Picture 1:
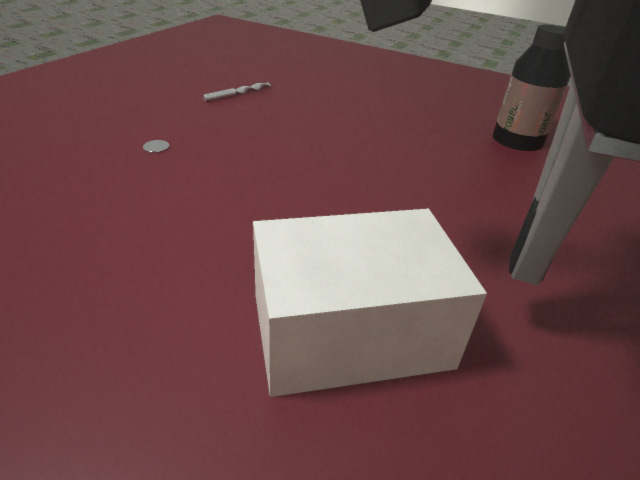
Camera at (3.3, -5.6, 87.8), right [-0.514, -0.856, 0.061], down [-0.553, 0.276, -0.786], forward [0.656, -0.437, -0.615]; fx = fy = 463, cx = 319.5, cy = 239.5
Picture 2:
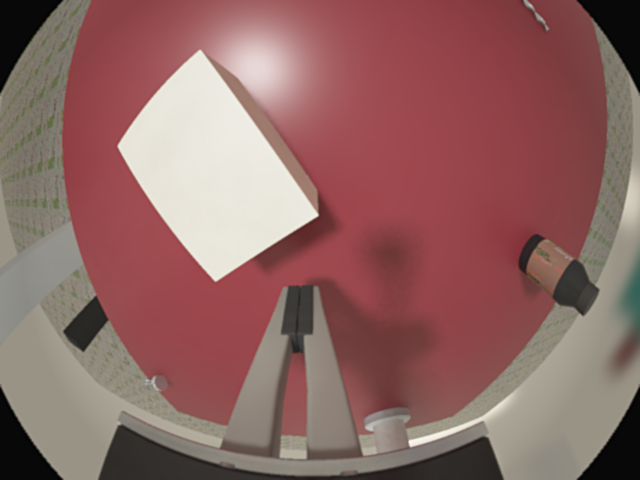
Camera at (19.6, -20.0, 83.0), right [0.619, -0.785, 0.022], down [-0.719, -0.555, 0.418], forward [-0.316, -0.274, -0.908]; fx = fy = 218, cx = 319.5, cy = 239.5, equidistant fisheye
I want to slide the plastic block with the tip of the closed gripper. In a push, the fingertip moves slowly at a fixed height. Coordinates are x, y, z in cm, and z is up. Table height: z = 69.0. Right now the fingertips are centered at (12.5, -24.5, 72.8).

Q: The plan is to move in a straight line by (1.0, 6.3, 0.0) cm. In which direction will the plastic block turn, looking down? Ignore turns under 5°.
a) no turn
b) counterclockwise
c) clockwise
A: c
